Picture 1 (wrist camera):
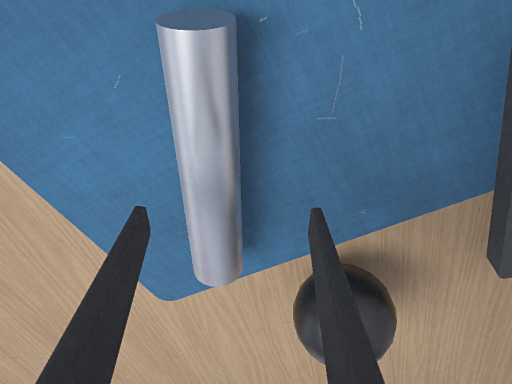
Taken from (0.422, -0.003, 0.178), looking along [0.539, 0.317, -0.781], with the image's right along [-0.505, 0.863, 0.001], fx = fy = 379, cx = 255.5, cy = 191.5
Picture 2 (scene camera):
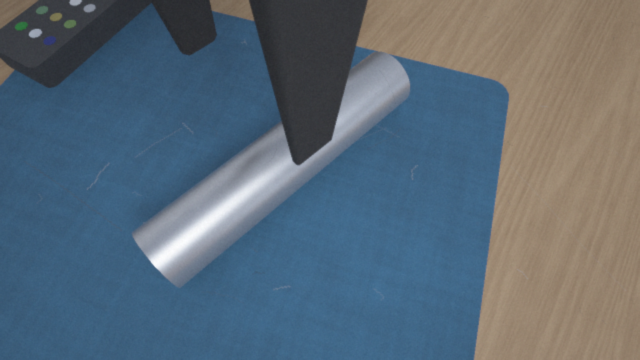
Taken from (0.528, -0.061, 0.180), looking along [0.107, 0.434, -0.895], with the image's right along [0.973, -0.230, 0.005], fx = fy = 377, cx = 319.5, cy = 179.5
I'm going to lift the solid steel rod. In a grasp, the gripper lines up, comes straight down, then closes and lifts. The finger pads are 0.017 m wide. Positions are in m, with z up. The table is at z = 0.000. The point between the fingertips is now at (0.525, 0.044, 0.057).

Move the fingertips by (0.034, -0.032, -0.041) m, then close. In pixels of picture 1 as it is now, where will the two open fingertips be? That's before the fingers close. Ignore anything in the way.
(85, 184) and (215, 185)

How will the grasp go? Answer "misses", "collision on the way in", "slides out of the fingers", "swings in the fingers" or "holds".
collision on the way in
